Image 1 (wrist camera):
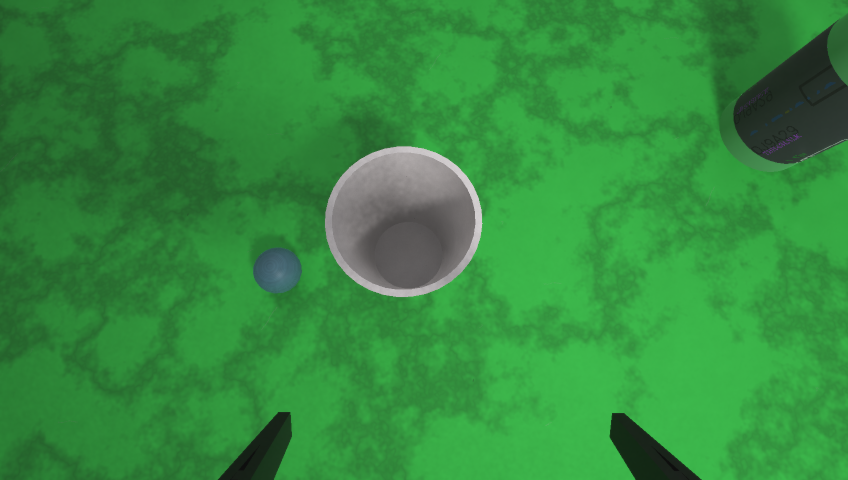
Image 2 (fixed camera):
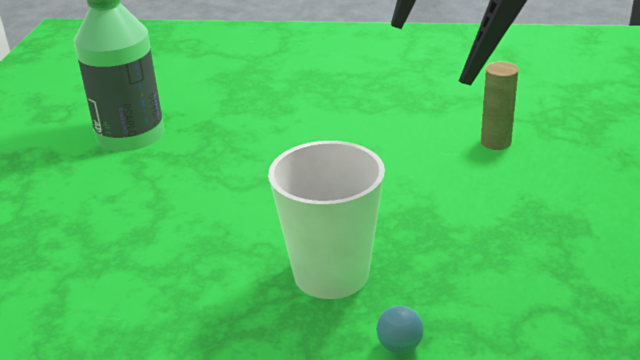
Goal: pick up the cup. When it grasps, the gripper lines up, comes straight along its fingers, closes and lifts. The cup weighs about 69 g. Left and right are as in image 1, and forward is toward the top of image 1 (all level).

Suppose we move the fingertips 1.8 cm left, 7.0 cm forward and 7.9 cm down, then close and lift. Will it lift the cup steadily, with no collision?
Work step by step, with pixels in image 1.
Open fingertips: [313, 254] and [496, 255]
Their height above the table: 7.7 cm
Way in: clear.
The fingers overlap it by 2.0 cm from their tips.
Width at the pads: 7.1 cm
Once gripped, the pads press on it about 25° from head-on.
Weight: about 69 g
Center of mass: [406, 241]
The pads can hold that.
Answer: Yes.

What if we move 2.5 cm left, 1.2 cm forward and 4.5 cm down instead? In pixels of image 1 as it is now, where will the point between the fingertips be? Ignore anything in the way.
[383, 373]

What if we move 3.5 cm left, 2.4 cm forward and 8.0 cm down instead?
[369, 343]

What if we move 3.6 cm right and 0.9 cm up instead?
[579, 430]

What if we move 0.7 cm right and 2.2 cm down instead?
[465, 412]

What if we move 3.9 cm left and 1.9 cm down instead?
[336, 414]

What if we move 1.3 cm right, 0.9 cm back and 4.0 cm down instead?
[475, 429]
